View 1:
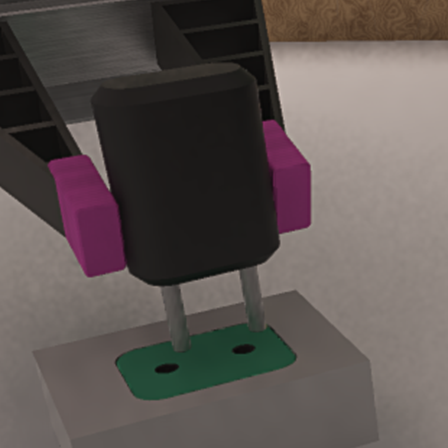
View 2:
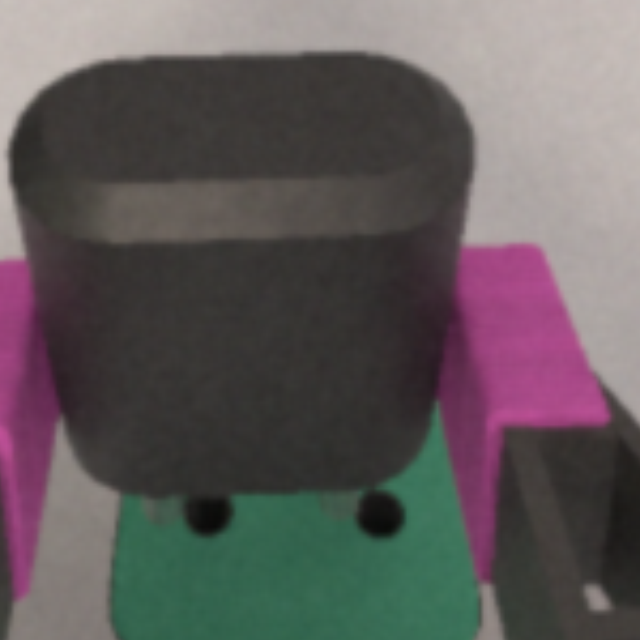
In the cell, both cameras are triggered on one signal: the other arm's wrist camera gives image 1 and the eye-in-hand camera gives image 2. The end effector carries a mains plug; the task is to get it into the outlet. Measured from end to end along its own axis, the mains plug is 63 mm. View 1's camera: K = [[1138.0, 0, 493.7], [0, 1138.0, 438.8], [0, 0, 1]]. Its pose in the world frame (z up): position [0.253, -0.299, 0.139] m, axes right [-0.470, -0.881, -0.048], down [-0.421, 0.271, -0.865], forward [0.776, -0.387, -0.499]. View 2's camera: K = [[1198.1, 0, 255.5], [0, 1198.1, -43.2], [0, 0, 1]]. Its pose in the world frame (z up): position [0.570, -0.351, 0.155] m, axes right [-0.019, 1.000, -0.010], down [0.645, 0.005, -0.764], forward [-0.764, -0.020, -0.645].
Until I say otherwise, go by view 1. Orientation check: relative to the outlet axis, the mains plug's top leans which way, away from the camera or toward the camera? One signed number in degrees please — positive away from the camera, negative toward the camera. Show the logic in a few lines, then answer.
If it were straight, the mains plug would be seen about 67° from end-on
It's seen about 67° from end-on
Its top leans 67 - 67 = 0°
Final answer: 0
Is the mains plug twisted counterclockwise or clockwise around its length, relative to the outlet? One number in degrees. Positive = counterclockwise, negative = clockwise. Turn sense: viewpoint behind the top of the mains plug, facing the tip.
+3
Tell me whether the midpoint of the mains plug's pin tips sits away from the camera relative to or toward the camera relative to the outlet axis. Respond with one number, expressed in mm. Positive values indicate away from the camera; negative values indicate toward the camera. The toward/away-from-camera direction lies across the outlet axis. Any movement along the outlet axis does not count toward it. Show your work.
View 1: tip at x=220, y=339, outlet at x=205, y=358
View 2: tip at x=251, y=505, outlet at x=293, y=512
Let g be the gap along the axis, d the offset away from view 1's camera, and s the offset to the right in view 1
s ≈ 4.4 mm
In view 1 it looks 3.9 mm out along the axis: 0.91 g + 0.41 d = 3.9
In view 2 it looks 0.5 mm out along the axis: 0.42 g - 0.89 d + 0.16 s = 0.5
Solving: g = 3.4 mm, d = 1.9 mm
Final answer: +1.9
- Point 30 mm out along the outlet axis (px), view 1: x=182, y=240
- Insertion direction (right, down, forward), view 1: [0.05, 0.87, 0.50]
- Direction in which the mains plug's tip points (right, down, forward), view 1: [0.05, 0.87, 0.50]
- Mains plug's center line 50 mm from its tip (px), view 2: x=243, y=218
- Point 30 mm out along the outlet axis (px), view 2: x=297, y=365
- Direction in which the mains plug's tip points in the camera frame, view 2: [0.01, 0.76, 0.65]
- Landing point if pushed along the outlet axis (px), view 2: x=251, y=520
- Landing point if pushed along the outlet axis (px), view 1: x=223, y=352
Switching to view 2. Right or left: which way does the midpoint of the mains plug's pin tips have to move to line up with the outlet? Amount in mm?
Right, 4.7 mm
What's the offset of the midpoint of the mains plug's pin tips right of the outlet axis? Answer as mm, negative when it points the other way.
-4.7
